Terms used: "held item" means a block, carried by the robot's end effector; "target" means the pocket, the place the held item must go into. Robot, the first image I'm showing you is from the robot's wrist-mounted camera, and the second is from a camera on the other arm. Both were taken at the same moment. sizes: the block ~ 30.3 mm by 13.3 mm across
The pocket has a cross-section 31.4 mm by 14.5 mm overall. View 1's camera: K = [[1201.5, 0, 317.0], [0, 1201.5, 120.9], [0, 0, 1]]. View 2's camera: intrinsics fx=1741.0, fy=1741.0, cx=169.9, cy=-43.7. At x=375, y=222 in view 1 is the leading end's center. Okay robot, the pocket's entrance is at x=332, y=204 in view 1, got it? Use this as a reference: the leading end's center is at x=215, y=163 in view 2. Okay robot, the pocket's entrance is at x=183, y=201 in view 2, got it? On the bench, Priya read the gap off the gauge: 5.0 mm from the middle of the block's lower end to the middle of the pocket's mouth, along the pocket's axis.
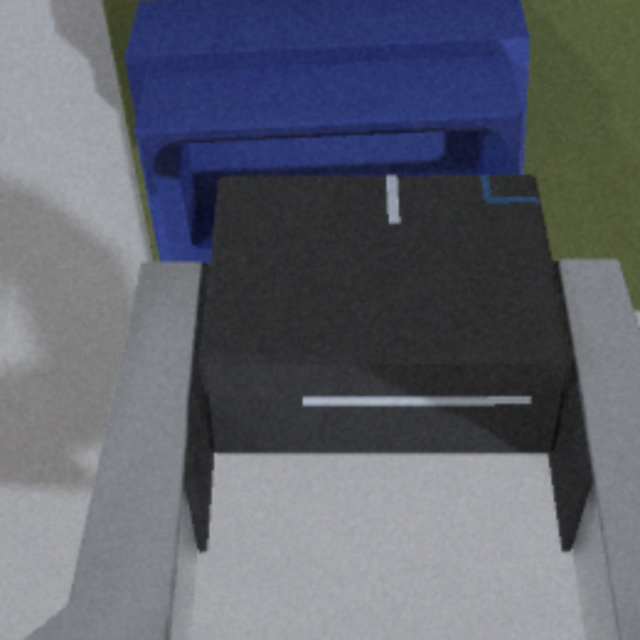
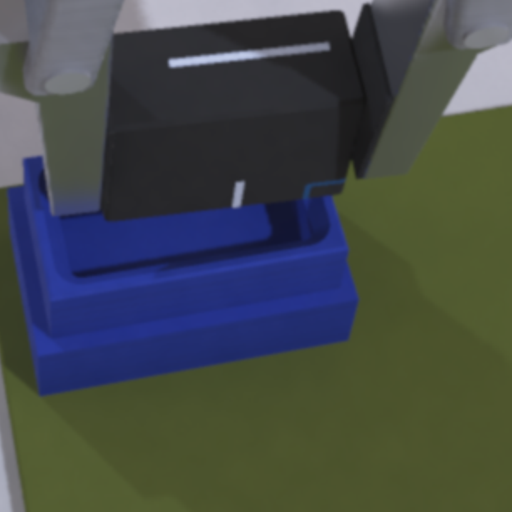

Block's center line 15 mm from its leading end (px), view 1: x=381, y=340
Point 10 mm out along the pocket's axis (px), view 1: x=332, y=272
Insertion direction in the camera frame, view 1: [0.01, -0.59, 0.80]
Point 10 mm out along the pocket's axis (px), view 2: x=187, y=158
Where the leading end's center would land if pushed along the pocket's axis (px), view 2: x=213, y=184
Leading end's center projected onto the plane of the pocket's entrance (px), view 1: x=374, y=189

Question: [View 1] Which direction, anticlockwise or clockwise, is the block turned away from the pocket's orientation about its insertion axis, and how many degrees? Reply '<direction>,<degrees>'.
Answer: clockwise,2.9

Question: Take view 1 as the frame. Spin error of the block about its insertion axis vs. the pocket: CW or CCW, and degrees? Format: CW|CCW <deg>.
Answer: CW 2.9

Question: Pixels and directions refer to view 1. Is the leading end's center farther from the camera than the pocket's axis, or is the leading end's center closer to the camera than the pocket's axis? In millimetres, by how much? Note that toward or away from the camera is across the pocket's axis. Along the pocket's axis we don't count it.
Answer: 1.9 mm closer

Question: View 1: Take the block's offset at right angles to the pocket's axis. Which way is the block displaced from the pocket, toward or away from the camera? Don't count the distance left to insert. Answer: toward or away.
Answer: toward

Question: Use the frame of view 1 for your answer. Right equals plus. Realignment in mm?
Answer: -4.3 mm

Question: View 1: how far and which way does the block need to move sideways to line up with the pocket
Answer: 4.3 mm left

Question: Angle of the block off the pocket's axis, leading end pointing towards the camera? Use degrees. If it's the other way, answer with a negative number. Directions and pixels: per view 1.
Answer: +3.2
